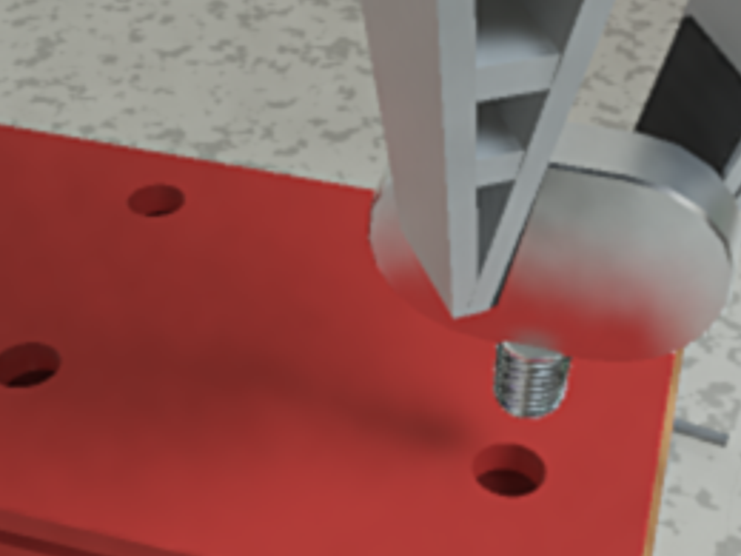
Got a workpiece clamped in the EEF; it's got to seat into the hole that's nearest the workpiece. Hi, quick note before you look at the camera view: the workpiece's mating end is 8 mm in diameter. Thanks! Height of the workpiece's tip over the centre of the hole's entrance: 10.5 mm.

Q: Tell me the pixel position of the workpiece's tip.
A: (528, 391)

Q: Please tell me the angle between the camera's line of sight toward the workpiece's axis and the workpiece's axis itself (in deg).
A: 35°

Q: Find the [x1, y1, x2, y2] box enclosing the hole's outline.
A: [472, 442, 546, 497]

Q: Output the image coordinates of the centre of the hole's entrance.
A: (509, 469)

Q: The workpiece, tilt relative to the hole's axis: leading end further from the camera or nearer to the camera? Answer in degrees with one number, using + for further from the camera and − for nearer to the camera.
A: 14

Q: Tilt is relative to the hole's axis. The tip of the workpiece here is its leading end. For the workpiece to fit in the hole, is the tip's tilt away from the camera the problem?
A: Yes

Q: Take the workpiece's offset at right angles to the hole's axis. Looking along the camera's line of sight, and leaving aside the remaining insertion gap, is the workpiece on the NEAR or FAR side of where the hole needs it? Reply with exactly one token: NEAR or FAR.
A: FAR

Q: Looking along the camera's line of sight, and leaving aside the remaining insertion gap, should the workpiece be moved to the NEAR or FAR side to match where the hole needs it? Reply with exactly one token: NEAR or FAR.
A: NEAR

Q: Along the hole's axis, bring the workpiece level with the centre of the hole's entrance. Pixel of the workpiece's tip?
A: (516, 458)

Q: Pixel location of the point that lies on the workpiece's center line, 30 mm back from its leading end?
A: (559, 173)

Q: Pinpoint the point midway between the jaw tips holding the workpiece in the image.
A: (556, 242)

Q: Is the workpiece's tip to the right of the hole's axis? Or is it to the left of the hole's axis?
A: right

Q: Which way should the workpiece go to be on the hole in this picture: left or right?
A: left

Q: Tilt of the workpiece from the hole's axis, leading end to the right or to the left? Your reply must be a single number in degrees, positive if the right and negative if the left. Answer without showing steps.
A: 1

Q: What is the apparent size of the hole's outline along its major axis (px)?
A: 75 px

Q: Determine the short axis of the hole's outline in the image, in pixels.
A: 54 px
